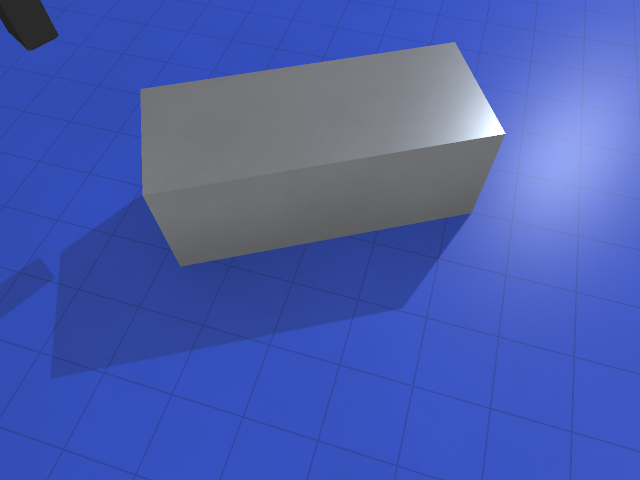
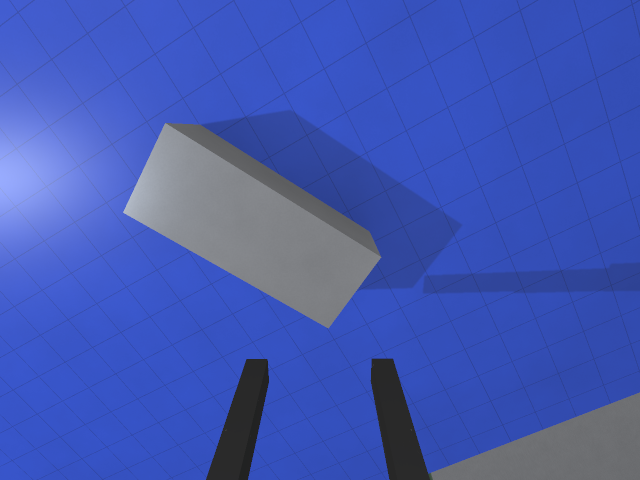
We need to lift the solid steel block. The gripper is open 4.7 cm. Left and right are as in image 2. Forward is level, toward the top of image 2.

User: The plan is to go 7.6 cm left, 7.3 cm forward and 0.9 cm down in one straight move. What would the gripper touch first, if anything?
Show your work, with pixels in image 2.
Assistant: Path of the gripper's tip: [319, 368] to [140, 208]
Height above the table: 8.3 cm to 7.4 cm
Nothing is in the way.
Answer: Nothing
